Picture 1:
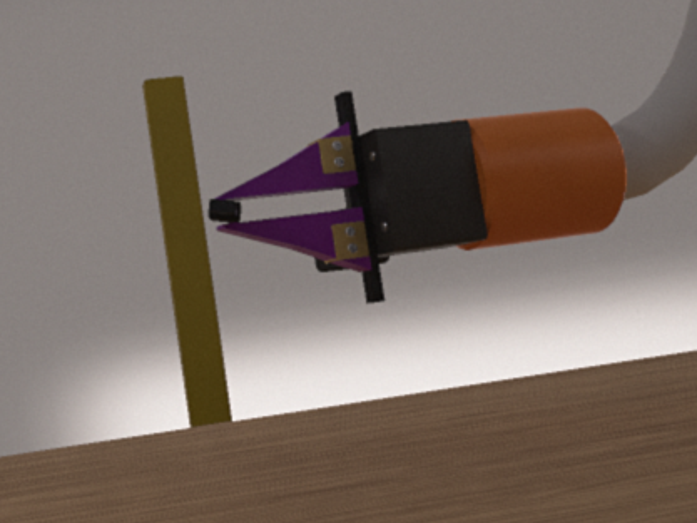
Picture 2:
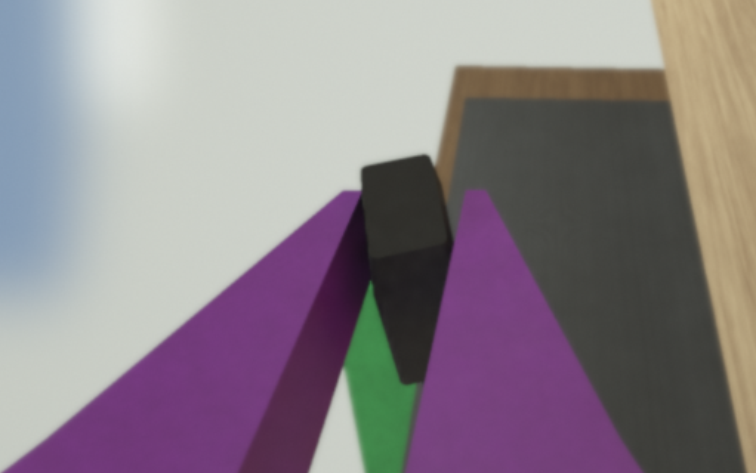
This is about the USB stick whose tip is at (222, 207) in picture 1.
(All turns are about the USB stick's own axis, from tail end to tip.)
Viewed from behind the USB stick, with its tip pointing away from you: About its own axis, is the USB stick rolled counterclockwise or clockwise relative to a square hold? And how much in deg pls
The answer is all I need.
Counterclockwise, 15 degrees
